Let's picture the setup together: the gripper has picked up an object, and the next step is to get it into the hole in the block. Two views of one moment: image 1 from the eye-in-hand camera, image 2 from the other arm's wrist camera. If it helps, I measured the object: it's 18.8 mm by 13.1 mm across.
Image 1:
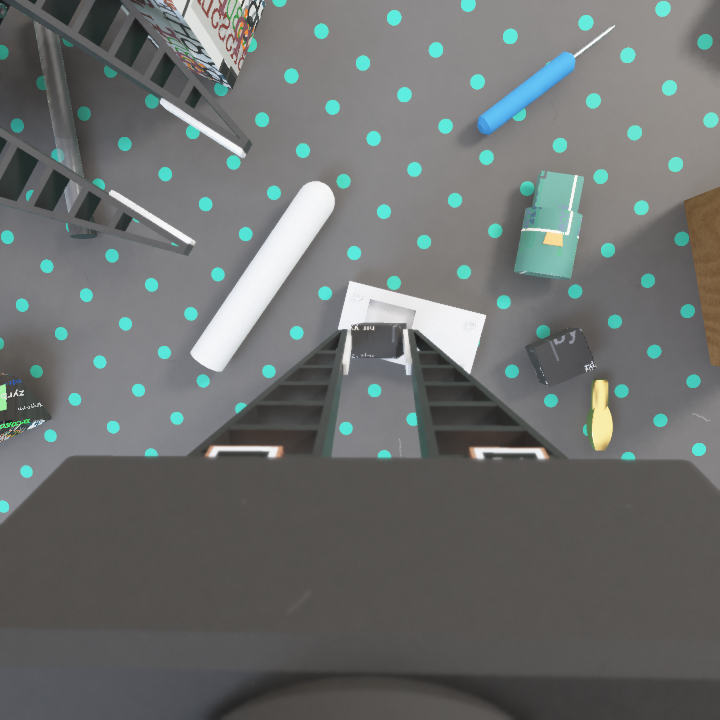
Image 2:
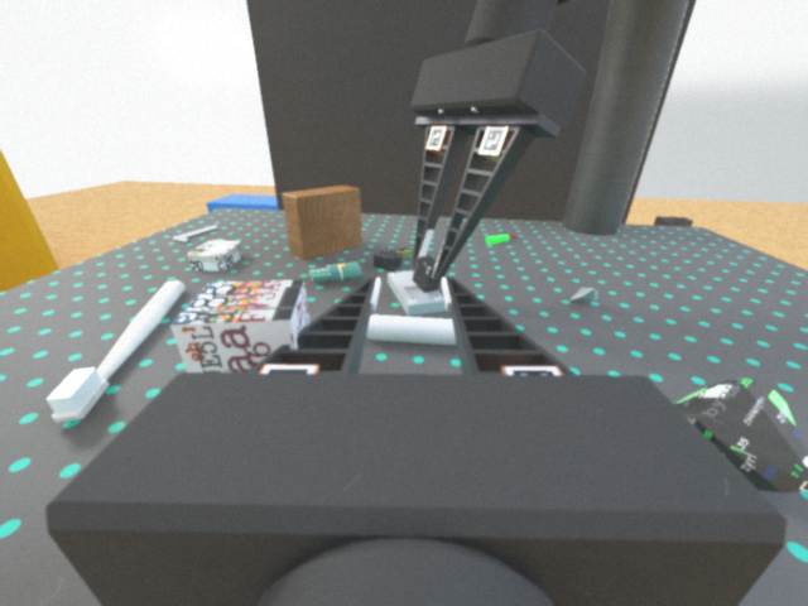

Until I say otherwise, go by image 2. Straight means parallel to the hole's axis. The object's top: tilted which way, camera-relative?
Toward the camera.
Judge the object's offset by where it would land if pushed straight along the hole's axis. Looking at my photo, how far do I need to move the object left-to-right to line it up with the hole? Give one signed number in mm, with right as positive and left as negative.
-7 mm
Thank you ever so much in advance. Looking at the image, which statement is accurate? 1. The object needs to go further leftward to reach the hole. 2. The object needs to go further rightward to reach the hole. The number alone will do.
1
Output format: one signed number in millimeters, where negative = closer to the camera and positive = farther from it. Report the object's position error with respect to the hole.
3
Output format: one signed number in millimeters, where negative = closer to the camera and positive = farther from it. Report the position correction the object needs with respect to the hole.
-3
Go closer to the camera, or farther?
Closer.
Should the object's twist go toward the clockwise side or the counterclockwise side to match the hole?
clockwise
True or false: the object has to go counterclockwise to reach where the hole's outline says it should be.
False.
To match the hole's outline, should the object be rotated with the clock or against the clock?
with
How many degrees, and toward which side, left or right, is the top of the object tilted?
8 degrees, right
